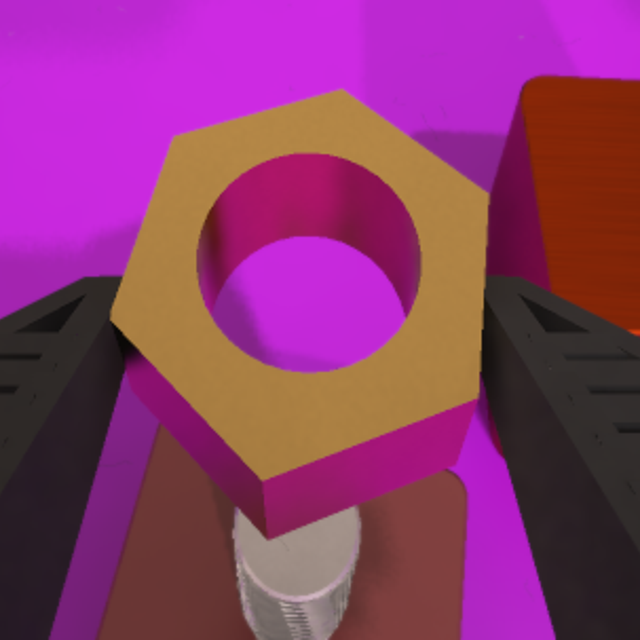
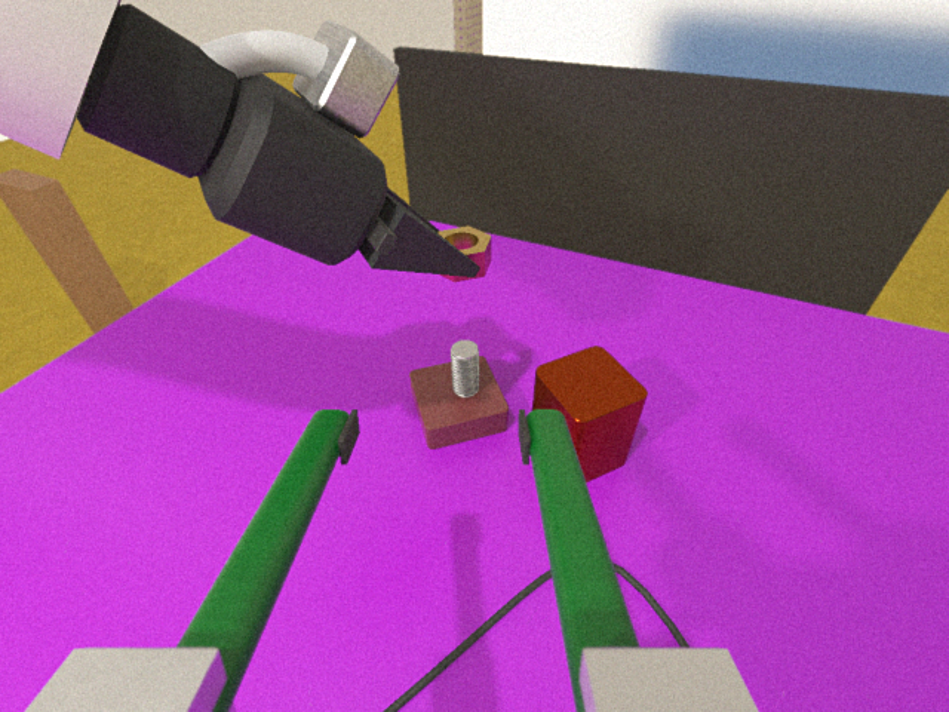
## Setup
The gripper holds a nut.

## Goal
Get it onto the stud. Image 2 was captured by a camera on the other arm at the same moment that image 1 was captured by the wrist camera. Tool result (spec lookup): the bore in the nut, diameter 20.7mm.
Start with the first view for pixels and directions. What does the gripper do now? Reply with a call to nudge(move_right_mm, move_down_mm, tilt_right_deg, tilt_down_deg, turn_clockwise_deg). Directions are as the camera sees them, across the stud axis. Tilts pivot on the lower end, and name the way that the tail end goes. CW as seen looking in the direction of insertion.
nudge(0.0, 0.2, 1, 0, 0)
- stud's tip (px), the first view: (297, 521)
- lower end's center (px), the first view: (308, 331)
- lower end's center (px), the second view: (462, 266)
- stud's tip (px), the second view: (464, 348)
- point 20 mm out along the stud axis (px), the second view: (464, 326)
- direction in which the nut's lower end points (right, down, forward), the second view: [0.03, 0.75, 0.66]
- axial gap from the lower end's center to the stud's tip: 66.3 mm
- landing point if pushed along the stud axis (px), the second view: (465, 348)
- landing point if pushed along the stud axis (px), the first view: (297, 519)

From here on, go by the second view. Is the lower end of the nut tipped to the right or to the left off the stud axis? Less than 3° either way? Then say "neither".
neither

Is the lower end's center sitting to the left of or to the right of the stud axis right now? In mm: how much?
right, 0.2 mm
